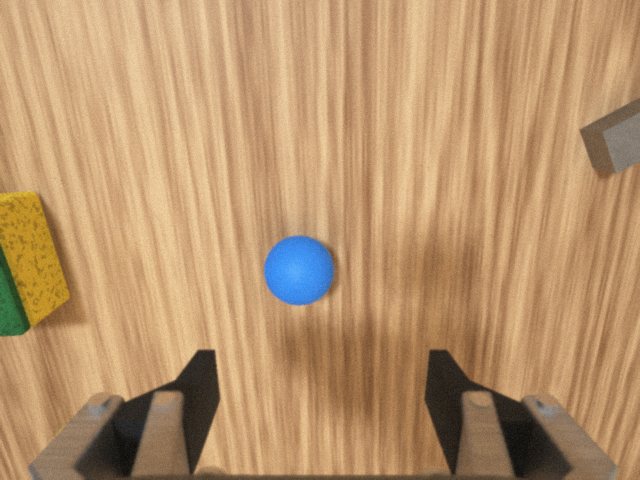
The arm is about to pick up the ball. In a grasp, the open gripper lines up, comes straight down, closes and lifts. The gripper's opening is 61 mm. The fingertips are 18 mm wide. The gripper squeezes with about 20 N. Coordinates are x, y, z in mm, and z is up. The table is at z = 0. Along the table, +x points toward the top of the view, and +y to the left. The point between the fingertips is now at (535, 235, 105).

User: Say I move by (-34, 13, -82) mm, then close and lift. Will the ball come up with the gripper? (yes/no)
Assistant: no

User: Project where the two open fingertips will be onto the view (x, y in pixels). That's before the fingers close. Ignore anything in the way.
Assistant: (236, 326) and (355, 326)

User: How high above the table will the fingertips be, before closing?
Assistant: 22 mm

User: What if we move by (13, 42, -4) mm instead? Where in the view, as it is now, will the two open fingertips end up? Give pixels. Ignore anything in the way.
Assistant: (75, 330) and (284, 330)
